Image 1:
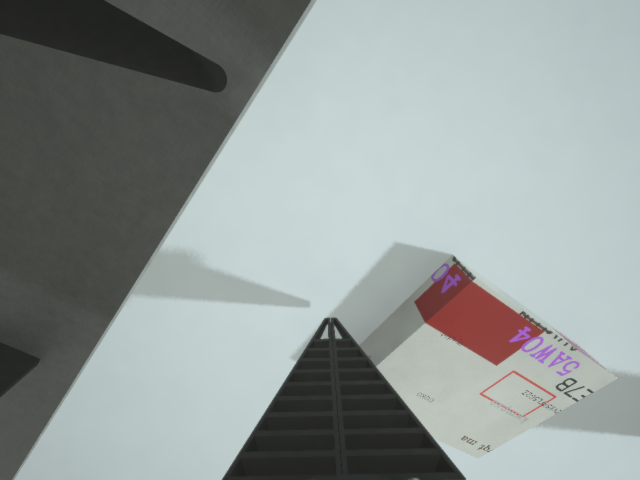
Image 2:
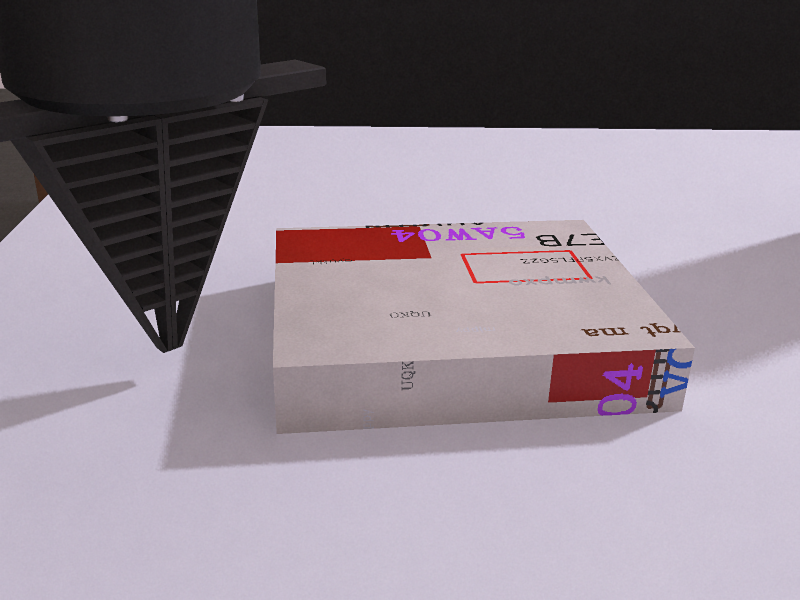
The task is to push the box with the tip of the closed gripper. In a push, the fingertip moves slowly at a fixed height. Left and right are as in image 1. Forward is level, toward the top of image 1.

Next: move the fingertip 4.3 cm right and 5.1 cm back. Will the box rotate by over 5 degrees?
Yes

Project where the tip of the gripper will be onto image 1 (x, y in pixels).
[394, 379]

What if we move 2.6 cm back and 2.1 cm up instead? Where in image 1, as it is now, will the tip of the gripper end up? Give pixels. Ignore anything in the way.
[331, 384]

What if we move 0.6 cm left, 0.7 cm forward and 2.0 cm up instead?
[321, 339]

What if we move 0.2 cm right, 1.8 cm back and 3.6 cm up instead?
[337, 403]

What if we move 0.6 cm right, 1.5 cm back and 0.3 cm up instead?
[339, 342]

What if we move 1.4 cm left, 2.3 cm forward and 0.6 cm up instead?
[304, 294]
